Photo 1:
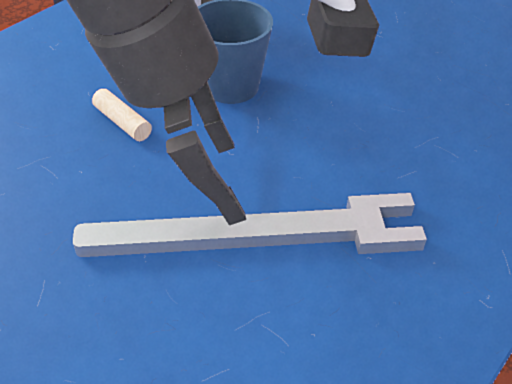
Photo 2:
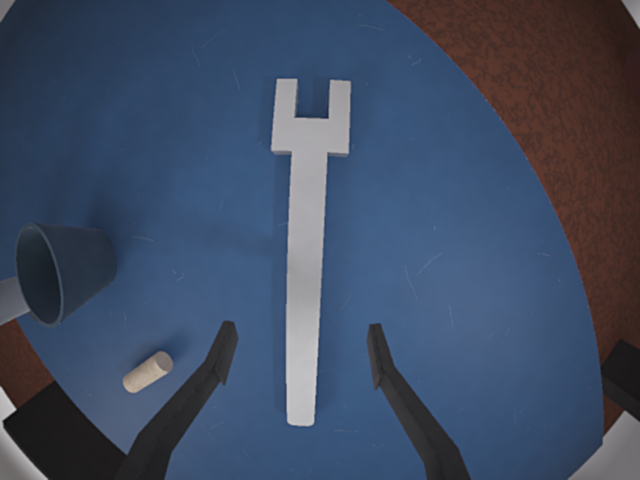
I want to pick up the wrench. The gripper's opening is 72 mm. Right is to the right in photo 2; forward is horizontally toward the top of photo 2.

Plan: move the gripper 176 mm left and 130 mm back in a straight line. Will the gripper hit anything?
No.
